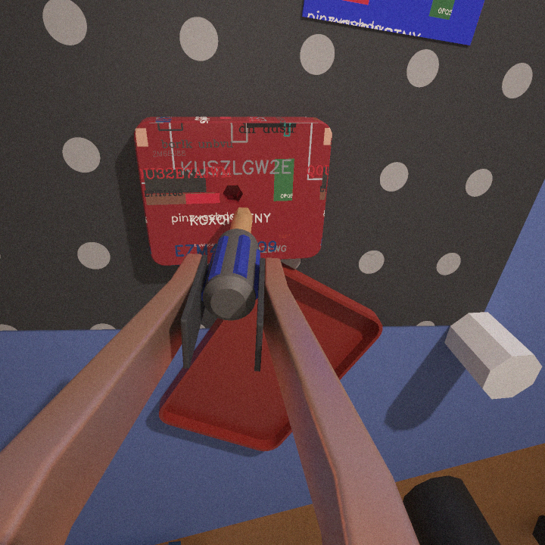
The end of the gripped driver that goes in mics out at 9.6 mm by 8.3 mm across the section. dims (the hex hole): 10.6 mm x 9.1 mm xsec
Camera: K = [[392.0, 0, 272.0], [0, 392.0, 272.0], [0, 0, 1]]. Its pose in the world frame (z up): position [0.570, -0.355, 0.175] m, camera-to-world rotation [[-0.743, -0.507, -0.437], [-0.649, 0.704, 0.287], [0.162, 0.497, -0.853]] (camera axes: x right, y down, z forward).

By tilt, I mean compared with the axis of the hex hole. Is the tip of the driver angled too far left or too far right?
Too far right
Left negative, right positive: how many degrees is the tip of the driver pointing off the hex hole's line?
8°
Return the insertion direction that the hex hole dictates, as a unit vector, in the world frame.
[0.00, 0.00, -1.00]
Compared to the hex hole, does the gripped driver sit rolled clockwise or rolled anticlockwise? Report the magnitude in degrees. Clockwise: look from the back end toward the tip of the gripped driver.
clockwise, 2°
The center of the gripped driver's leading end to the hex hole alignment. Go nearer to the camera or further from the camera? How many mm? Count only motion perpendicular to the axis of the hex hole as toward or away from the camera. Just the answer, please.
nearer, 9.6 mm
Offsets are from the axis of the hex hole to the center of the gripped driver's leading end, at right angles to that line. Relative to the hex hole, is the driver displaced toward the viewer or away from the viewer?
Away from the viewer
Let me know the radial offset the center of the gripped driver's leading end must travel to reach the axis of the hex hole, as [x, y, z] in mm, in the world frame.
[9.1, -3.9, 0.0]
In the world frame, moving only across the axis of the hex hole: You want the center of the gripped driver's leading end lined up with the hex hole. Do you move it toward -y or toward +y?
-y
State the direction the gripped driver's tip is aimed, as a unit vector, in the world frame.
[-0.13, -0.08, -0.99]
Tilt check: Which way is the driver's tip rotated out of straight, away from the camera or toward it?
The tip is rotated 3° away from the camera.
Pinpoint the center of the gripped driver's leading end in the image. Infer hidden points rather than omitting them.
x=243, y=215
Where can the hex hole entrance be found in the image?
x=232, y=194
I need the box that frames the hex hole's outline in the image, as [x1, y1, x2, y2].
[222, 185, 242, 202]
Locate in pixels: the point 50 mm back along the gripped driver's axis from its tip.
x=235, y=259
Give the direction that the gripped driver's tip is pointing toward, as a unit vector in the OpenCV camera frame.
[-0.01, -0.48, 0.88]
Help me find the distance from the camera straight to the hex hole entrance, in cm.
20.4 cm
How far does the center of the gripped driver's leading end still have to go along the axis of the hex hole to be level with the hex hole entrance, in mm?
6.8 mm
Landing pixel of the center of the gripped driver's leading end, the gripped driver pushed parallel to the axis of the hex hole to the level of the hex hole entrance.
x=241, y=210
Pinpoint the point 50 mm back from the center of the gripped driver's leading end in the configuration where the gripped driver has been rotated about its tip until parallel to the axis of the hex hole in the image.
x=255, y=262
